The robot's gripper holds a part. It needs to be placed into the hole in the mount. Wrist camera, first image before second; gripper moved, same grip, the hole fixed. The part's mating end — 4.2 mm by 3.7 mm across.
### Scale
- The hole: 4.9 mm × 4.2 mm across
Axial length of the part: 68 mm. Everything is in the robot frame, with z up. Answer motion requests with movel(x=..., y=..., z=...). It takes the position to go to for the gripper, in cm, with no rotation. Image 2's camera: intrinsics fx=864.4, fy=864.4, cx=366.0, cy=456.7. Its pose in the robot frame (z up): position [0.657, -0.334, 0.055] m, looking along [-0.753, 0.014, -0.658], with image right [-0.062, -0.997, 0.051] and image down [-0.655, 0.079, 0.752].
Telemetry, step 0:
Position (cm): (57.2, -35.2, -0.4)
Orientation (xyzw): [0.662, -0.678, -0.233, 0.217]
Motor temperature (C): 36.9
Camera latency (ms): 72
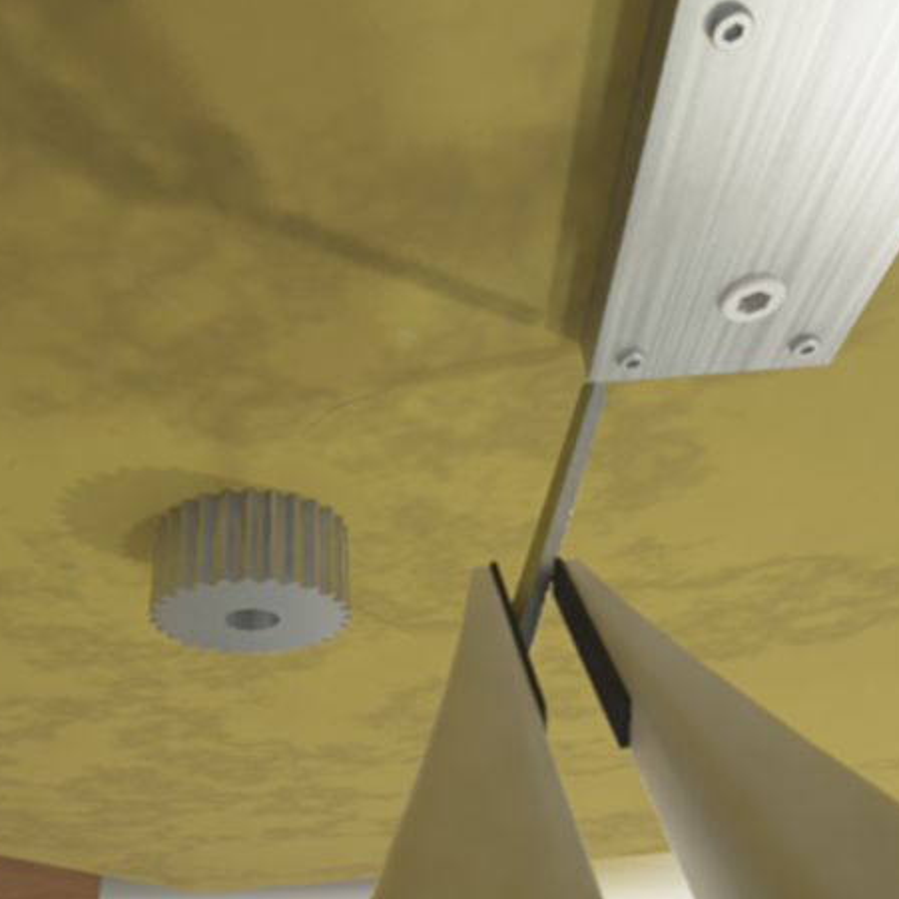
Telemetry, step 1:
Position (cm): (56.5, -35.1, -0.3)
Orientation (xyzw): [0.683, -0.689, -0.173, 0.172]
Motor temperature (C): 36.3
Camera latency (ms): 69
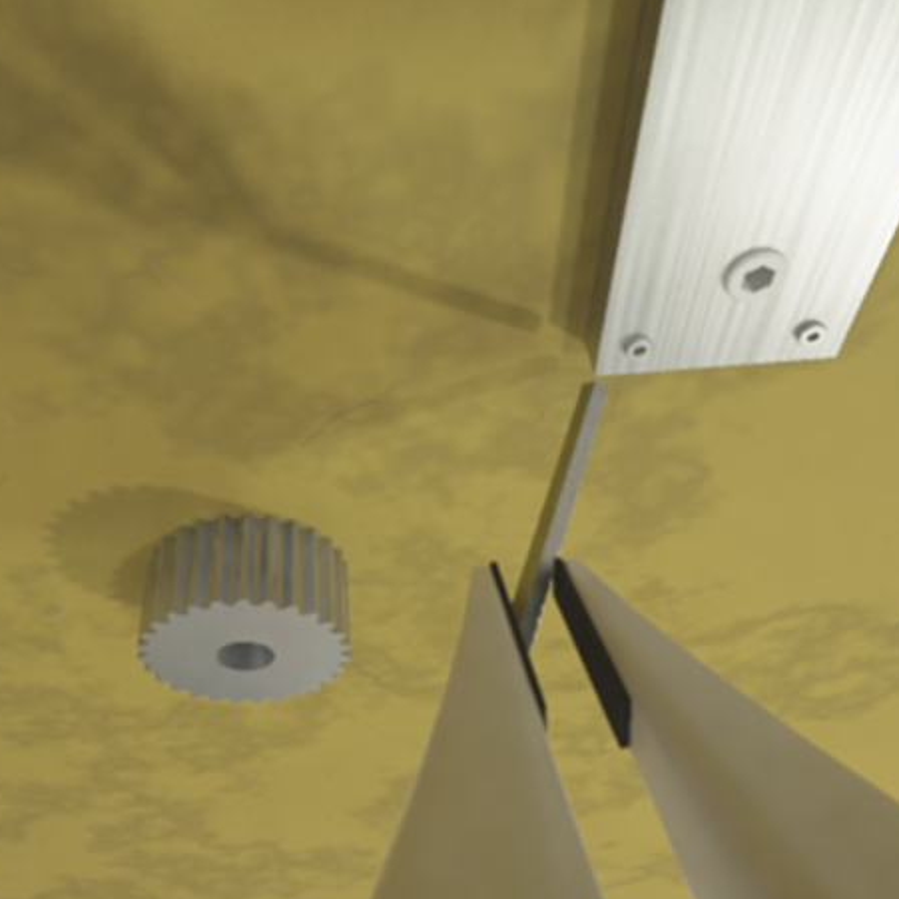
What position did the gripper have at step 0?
(57.2, -35.2, -0.4)

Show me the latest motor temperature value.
36.3 C
